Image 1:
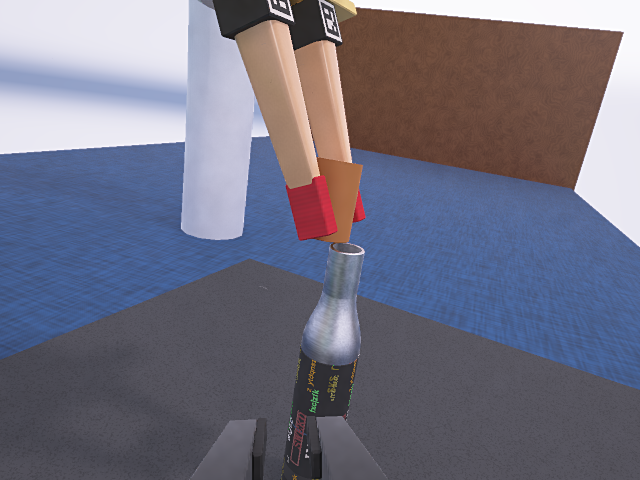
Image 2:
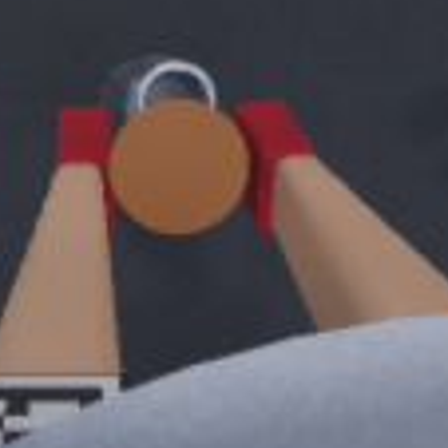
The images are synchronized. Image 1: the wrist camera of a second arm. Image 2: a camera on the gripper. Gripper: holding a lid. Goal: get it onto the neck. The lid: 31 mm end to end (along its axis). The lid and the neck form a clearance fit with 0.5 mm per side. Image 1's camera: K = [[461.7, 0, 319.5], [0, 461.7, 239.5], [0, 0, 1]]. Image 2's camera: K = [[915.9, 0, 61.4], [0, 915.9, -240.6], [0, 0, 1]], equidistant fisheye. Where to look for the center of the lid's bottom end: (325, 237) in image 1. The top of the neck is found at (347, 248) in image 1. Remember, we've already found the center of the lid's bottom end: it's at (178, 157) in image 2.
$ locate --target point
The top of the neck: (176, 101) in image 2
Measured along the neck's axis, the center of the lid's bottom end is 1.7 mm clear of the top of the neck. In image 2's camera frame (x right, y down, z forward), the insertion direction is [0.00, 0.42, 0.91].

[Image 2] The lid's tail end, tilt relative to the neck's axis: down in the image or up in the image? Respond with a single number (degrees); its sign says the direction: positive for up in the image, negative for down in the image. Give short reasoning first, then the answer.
Leading end at (178, 157)
30 mm back along its center line: (178, 166)
If it were straight, that would be at (205, 158)
The difference has a component of 7.0 px down in the image
At about 7.09 px/mm, that's 7.0 / 7.09 = 1.0 mm
Its tail end leans asin(1.0 / 30) = 2° that way, so its leading end points up in the image
Answer: -2

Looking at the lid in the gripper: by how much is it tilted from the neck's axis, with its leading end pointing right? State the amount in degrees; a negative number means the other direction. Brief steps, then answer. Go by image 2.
Leading end at (178, 157)
30 mm back along its center line: (178, 166)
If it were straight, that would be at (205, 158)
The difference has a component of 26.5 px left
At about 7.24 px/mm, that's 26.5 / 7.24 = 3.7 mm
Its tail end leans asin(3.7 / 30) = 7° that way, so its leading end points right
Answer: 7

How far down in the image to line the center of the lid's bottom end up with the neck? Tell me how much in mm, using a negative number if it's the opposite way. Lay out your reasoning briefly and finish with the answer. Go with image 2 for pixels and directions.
Leading end at (178, 157), neck at (176, 101)
Gap along the axis ≈ 1.7 mm
Pushed straight on, it lands at (177, 157)
Its miss has a component of 56.7 px down in the image
Scale that way ≈ 5.69 px/mm
Offset = 56.7 / 5.69 = 10.0 mm
Answer: -10.0
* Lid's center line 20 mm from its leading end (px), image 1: (334, 188)
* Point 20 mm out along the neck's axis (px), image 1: (355, 198)
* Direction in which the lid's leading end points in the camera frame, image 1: [-0.17, 0.97, 0.17]
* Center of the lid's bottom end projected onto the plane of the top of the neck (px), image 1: (324, 241)
